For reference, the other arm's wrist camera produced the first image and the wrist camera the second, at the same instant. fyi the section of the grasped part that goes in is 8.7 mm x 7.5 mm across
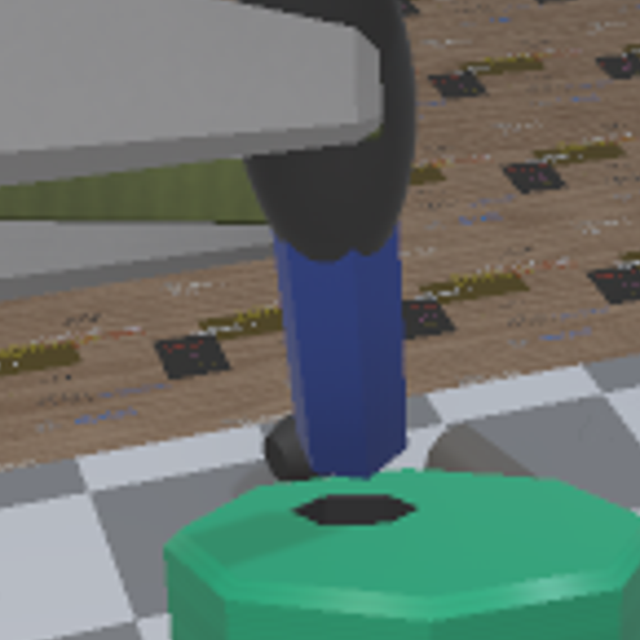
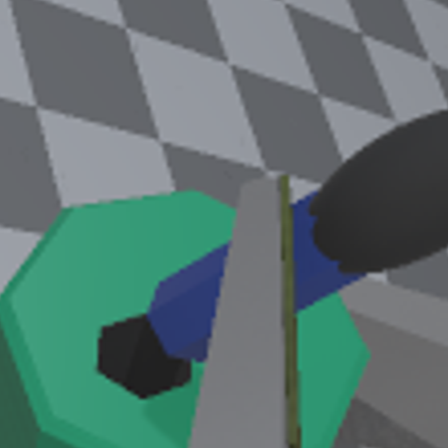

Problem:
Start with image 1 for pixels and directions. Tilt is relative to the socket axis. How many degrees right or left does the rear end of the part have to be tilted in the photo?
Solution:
1.8° right.

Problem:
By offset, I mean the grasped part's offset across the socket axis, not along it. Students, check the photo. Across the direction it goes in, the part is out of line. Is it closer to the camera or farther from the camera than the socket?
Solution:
Closer

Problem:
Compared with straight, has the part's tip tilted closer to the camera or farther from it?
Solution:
Farther from the camera.

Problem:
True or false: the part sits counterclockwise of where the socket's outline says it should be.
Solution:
False.

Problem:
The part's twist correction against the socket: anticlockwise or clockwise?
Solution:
The twist correction is anticlockwise.
